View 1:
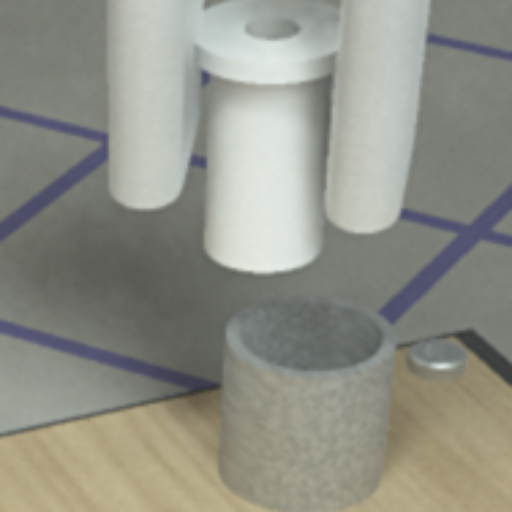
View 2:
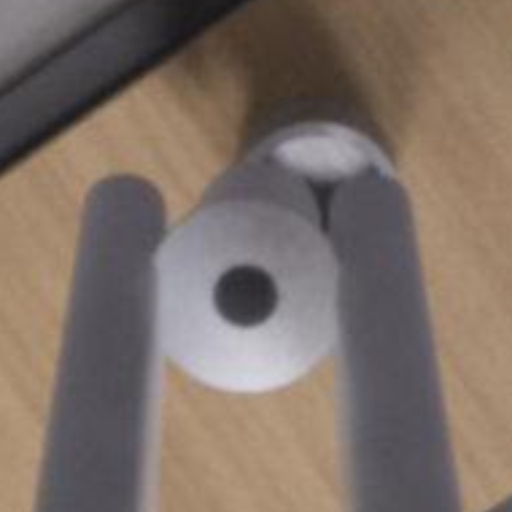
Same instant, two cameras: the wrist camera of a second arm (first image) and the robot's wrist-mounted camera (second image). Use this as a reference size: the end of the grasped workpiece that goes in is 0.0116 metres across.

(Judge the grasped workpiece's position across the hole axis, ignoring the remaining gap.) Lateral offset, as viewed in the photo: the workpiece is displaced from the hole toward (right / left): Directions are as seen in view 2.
Left

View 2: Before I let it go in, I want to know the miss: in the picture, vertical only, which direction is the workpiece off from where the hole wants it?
Up

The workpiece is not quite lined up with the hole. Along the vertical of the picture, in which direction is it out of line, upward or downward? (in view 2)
Upward
